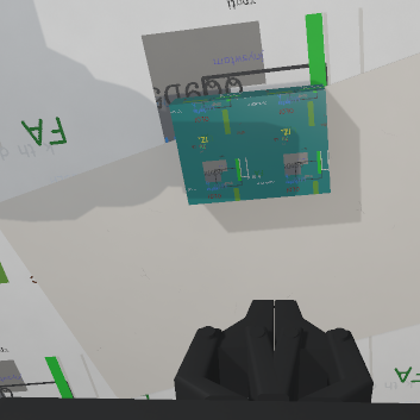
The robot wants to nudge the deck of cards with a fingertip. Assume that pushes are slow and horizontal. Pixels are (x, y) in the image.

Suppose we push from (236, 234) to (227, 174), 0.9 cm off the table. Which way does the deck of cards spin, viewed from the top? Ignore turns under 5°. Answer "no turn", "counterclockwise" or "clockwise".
clockwise
